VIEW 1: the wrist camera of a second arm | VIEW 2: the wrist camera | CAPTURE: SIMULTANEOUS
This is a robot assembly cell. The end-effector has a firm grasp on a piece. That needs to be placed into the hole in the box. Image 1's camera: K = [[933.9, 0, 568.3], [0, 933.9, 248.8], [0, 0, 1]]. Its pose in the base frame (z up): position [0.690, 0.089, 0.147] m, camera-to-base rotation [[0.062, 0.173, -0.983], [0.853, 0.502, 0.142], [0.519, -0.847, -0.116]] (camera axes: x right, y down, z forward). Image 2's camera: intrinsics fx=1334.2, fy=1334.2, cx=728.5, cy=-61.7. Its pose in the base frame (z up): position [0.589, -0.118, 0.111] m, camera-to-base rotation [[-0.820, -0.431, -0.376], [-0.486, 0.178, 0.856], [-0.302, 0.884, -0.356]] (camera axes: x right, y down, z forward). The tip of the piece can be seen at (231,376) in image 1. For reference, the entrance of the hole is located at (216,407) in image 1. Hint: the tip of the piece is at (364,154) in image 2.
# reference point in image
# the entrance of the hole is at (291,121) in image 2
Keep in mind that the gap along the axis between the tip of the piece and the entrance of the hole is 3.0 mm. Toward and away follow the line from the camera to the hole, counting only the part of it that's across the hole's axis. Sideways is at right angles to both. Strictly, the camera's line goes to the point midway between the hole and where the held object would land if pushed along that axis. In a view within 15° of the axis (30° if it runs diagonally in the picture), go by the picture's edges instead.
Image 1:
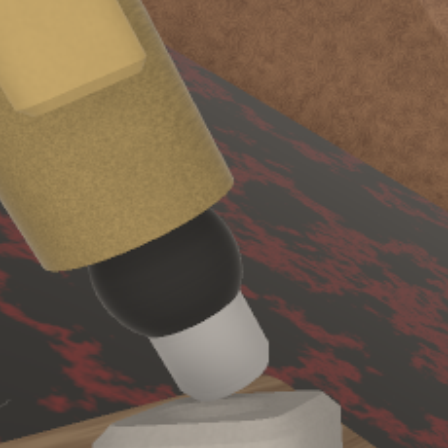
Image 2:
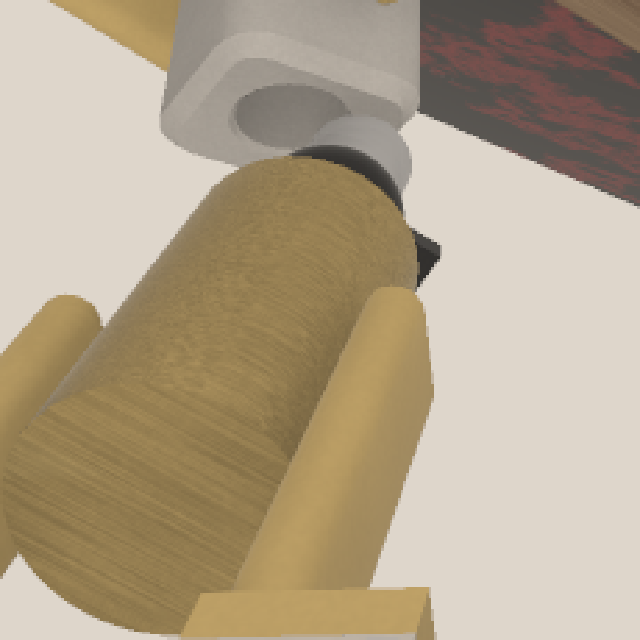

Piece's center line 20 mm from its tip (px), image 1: (169,268)
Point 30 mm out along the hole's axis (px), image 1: (204,201)
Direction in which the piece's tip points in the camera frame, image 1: [0.32, 0.86, 0.41]
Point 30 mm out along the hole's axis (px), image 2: (274,313)
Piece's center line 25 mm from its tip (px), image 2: (311,245)
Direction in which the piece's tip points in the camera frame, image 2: [0.00, -0.30, 0.95]
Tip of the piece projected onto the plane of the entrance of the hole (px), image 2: (365,136)
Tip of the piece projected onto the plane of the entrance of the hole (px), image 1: (232,396)
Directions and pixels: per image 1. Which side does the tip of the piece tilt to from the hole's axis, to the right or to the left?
Right
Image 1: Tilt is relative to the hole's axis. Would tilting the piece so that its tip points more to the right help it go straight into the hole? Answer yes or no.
no
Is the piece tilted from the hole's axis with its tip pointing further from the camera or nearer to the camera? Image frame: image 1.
Further
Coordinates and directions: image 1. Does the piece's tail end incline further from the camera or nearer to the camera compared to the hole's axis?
Nearer
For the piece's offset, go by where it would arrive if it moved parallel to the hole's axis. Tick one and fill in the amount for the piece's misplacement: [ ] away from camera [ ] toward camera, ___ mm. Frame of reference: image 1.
Away from camera, 10.4 mm
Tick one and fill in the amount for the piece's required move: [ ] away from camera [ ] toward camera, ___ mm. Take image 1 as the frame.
Toward camera, 10.4 mm
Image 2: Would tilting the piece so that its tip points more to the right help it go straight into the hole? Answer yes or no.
no
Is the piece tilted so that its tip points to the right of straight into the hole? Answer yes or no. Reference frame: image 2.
yes
